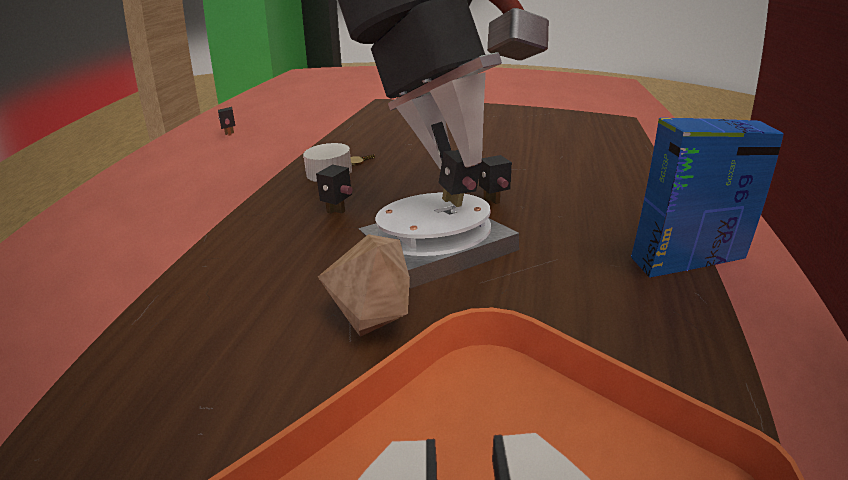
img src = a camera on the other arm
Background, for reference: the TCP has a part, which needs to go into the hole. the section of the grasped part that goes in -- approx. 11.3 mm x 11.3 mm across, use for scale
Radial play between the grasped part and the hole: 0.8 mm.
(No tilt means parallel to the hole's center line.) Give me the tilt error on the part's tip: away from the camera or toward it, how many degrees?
Away from the camera, 10°
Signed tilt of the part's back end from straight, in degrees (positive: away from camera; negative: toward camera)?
-10°
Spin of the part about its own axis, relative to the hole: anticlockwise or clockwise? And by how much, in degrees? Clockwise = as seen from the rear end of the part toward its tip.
0 deg
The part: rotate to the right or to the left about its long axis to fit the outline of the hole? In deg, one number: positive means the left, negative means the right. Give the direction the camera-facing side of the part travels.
0
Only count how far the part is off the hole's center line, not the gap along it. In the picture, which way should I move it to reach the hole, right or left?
left
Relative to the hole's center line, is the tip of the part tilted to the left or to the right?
Left
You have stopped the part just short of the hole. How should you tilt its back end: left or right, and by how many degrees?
Left, 14°
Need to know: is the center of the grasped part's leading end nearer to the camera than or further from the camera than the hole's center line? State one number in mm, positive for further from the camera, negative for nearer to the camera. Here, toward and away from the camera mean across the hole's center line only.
1.7
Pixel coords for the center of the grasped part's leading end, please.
(454, 202)
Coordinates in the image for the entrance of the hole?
(448, 210)
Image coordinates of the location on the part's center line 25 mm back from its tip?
(461, 165)
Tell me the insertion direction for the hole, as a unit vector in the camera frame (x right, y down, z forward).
[0.10, 0.90, 0.42]
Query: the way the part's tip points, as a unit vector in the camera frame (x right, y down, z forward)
[-0.13, 0.81, 0.57]
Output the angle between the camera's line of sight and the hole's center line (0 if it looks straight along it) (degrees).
69 deg
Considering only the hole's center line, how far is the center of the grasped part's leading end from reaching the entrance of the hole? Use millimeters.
4.4 mm
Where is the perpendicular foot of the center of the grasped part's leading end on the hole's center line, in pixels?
(447, 203)
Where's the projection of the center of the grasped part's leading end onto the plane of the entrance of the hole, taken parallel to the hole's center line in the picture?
(454, 209)
